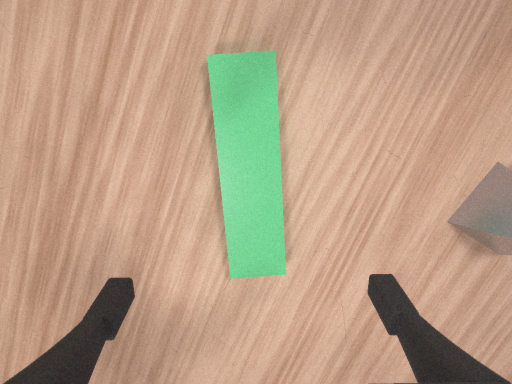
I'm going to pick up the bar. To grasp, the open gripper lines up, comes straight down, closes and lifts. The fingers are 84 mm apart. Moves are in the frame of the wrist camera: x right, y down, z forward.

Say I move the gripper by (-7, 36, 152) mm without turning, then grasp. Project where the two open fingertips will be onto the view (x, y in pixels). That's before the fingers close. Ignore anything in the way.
(190, 282) and (298, 280)

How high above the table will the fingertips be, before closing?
5 mm

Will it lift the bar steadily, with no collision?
No.
